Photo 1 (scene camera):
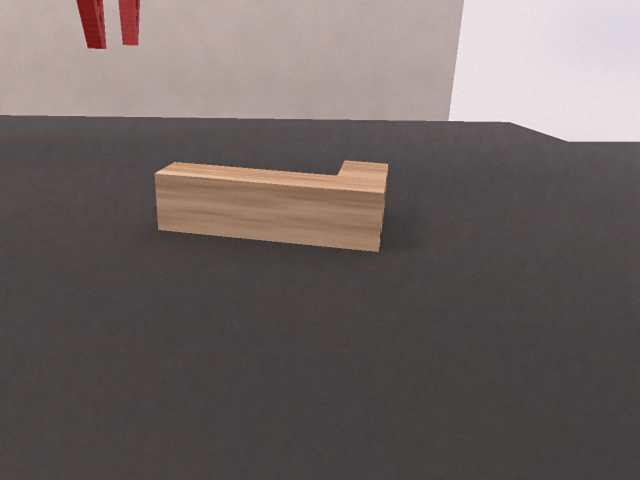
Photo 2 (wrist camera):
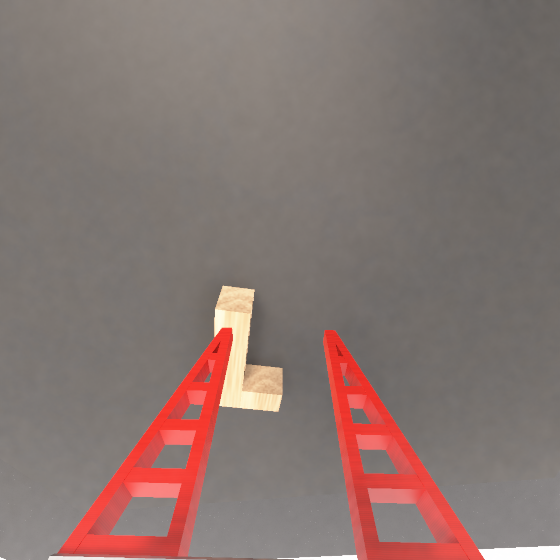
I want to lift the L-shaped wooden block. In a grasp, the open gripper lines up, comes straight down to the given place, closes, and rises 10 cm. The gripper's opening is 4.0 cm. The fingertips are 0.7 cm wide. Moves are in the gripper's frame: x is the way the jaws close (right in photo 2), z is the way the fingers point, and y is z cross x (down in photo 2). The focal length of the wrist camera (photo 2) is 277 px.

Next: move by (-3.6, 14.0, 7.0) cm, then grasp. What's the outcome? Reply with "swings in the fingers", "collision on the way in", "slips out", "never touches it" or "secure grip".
collision on the way in

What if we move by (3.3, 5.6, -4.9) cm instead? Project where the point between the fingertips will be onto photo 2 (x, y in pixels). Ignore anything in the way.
(355, 528)

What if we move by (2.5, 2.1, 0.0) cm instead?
(330, 367)
